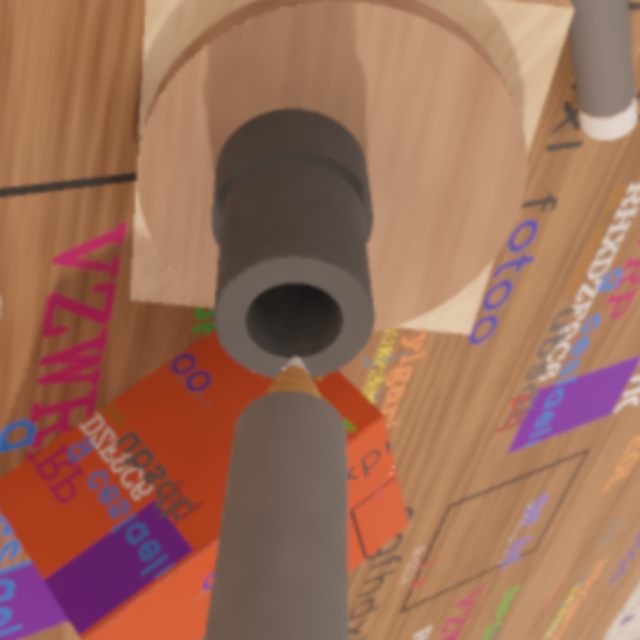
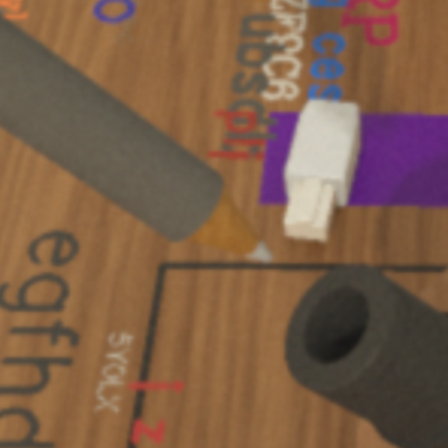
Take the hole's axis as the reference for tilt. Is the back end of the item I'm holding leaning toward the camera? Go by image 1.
Yes.
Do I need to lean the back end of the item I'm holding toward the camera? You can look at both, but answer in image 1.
No.
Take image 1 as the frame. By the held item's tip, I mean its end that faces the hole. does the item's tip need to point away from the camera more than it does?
no
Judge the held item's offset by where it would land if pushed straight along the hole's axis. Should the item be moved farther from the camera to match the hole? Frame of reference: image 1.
Yes
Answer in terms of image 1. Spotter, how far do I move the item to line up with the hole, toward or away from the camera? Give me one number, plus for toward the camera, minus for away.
-7.7 mm
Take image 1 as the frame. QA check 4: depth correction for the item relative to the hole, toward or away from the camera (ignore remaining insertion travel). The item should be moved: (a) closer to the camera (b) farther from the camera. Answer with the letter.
b
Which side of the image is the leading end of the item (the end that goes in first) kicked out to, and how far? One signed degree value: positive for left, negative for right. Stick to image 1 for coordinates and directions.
-2.8°
